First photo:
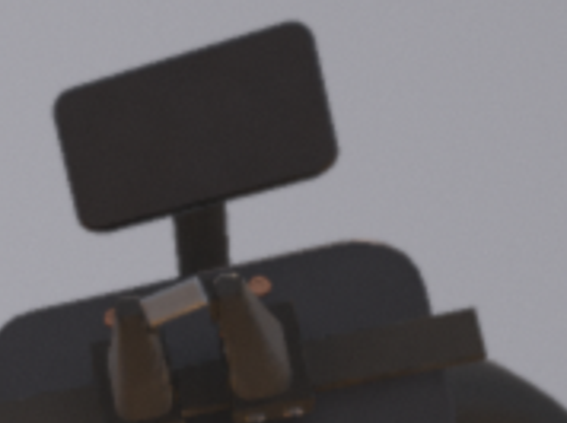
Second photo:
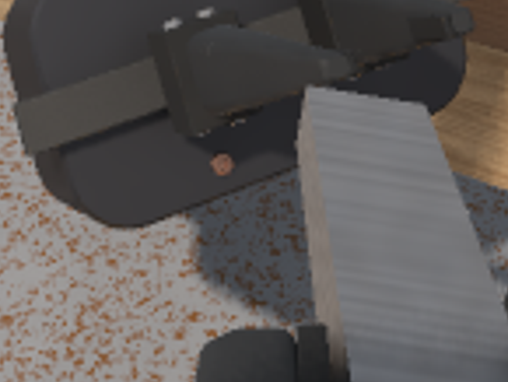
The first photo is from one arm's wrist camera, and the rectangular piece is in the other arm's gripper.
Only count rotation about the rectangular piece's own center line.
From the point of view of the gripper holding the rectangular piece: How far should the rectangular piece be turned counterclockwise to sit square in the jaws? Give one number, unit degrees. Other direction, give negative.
+11
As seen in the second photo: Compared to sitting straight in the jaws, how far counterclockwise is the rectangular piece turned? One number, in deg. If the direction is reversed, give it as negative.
-11
